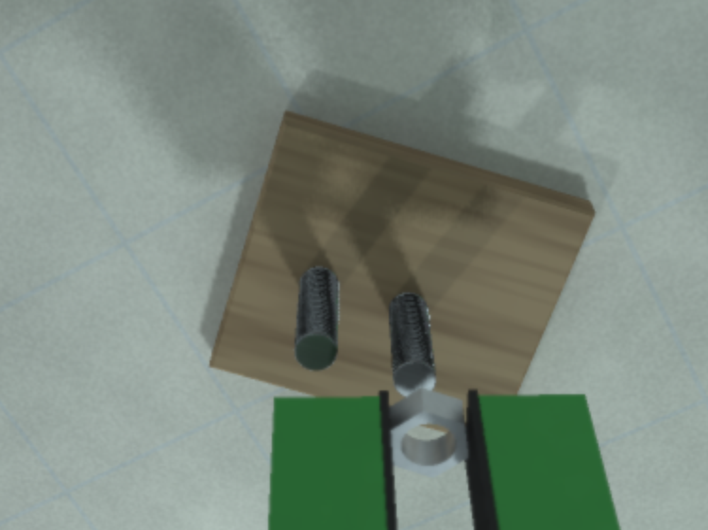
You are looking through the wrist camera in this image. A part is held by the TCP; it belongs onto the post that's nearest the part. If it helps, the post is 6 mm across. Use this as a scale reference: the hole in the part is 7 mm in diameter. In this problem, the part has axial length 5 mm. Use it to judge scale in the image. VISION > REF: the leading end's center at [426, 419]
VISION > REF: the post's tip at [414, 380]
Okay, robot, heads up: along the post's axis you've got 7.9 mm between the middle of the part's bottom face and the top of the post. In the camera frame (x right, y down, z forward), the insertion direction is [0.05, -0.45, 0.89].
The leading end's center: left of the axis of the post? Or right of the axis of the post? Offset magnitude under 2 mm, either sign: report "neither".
neither

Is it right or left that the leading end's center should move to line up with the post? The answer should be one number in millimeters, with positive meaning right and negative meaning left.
-1

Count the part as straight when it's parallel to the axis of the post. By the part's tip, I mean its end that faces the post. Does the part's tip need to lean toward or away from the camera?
It needs to lean away from the camera.

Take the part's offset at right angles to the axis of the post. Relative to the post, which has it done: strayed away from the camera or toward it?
away

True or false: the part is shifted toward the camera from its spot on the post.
False
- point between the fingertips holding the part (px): [426, 421]
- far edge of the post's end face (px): [416, 399]
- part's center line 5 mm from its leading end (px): [428, 444]
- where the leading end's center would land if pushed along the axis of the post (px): [423, 390]
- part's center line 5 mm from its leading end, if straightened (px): [428, 439]
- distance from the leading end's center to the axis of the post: 2 mm
